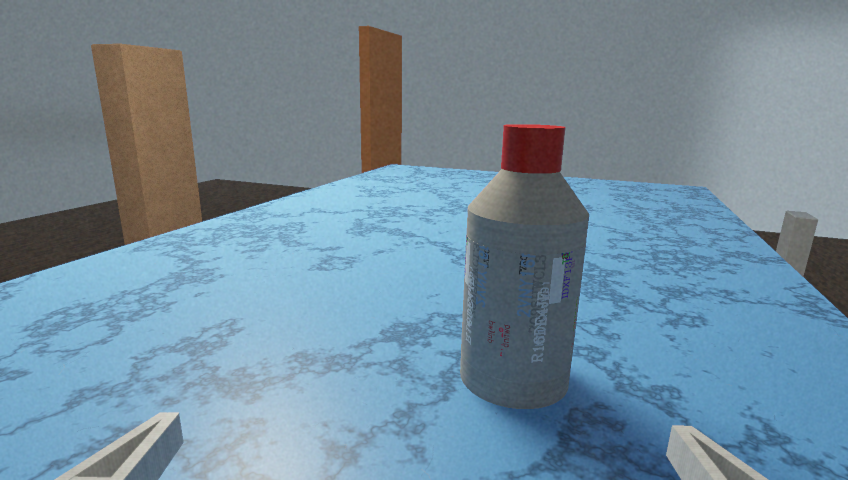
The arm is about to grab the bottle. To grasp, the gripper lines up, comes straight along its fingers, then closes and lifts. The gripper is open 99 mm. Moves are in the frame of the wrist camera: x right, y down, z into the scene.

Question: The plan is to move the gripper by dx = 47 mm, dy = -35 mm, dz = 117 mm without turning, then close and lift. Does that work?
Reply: No

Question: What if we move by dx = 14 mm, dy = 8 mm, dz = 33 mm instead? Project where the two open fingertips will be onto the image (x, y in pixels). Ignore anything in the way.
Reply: (293, 410) and (658, 419)

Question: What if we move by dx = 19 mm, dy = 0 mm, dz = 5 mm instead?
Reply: (282, 419) and (748, 431)
